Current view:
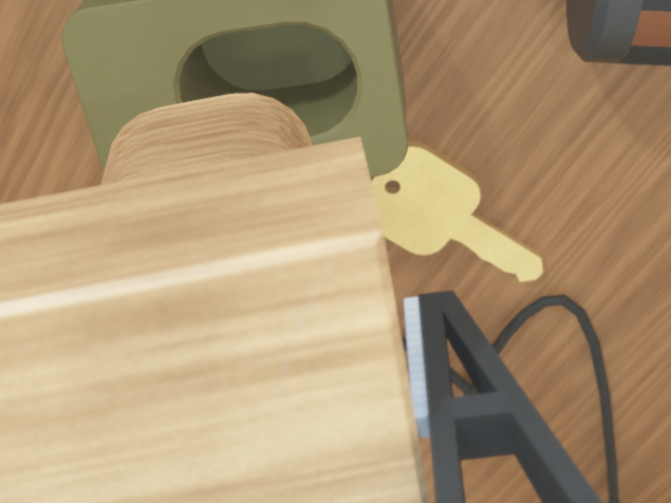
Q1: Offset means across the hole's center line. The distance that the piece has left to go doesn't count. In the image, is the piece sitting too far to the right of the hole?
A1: No

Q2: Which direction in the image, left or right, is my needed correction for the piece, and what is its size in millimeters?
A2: Right, 6.6 mm

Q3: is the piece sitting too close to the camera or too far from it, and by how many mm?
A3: too far from the camera, 3.2 mm

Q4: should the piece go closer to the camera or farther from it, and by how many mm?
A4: closer to the camera, 3.2 mm

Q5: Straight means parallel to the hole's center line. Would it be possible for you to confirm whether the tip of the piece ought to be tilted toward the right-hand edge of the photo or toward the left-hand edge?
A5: It ought to be tilted toward the right-hand edge.

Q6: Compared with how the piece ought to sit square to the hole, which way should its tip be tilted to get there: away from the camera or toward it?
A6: Toward it

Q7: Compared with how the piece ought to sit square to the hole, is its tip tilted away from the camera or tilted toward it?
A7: Away from the camera

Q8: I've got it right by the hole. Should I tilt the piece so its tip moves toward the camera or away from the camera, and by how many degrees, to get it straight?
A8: Tip toward the camera, 3°
